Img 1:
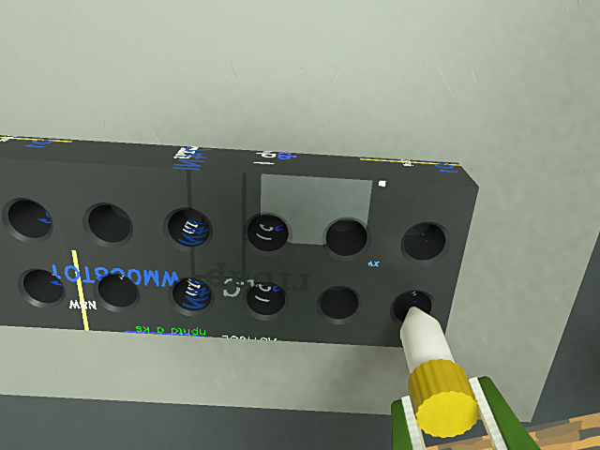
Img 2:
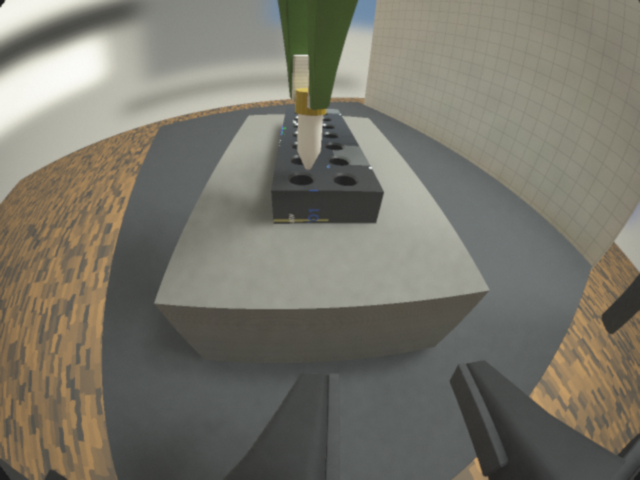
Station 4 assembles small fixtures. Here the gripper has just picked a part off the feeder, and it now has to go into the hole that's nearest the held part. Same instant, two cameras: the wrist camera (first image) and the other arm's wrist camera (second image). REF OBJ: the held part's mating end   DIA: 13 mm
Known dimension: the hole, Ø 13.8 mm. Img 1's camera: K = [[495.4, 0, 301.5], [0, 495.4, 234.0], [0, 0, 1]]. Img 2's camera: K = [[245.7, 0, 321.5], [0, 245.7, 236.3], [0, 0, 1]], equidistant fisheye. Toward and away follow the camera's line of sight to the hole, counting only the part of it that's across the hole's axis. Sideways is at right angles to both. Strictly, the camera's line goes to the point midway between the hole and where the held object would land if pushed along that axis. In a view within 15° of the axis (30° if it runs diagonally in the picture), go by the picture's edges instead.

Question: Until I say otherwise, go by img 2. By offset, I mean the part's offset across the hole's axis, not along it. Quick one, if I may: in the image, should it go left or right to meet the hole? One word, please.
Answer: left
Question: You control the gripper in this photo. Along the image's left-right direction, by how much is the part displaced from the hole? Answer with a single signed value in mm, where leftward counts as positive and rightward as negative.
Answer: -4 mm
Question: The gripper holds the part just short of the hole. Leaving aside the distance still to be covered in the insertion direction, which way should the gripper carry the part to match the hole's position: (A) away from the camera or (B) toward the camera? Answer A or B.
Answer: B
